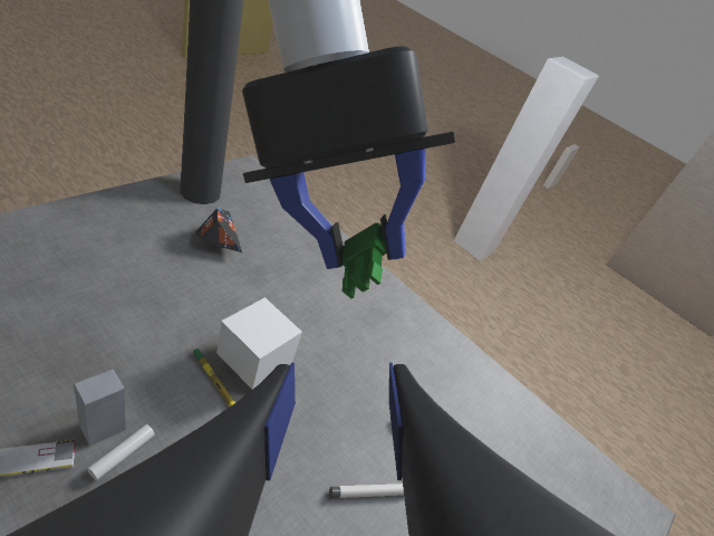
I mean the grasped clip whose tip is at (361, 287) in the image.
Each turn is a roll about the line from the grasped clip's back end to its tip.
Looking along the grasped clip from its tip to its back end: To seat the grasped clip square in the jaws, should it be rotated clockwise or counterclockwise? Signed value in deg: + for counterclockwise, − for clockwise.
-25.4

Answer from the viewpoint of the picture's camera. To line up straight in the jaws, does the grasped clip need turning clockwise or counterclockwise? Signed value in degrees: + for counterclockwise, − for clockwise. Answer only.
-25.4

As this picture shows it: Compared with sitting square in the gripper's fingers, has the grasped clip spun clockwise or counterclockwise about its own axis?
Counterclockwise
